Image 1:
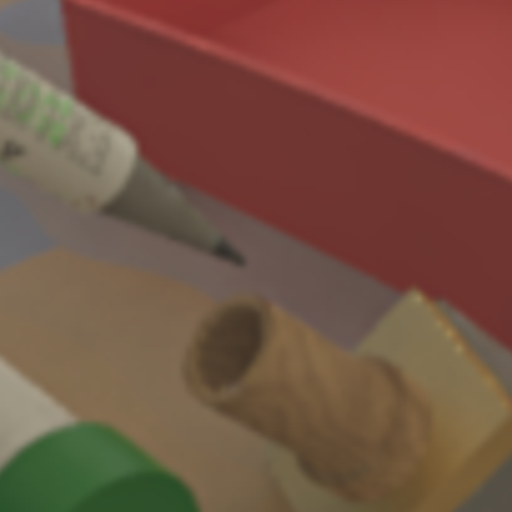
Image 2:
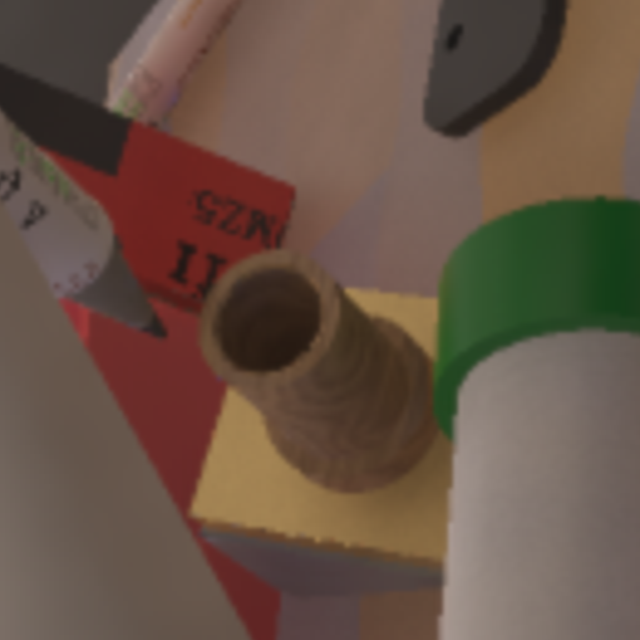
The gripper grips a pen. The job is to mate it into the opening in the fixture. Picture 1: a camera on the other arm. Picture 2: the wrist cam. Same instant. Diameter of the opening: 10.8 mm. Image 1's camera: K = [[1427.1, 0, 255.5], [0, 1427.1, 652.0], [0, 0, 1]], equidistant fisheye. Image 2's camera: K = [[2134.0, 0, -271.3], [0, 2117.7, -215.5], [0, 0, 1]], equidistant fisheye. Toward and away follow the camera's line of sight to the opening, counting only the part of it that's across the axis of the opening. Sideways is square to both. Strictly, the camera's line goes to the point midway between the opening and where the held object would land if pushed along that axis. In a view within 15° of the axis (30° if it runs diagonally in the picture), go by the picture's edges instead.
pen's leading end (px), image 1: (243, 263)
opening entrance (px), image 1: (227, 347)
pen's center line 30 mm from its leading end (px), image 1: (48, 139)
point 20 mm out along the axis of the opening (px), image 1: (102, 274)
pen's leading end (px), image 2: (163, 334)
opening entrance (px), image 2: (268, 319)
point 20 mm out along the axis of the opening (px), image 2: (187, 239)
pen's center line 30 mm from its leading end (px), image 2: (23, 211)
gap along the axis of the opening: 3 mm
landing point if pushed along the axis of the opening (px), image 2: (177, 347)
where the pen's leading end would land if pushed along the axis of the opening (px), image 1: (263, 276)
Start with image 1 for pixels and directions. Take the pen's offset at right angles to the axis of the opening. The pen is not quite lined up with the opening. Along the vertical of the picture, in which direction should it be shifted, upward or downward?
Downward
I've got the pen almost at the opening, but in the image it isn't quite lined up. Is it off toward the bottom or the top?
top
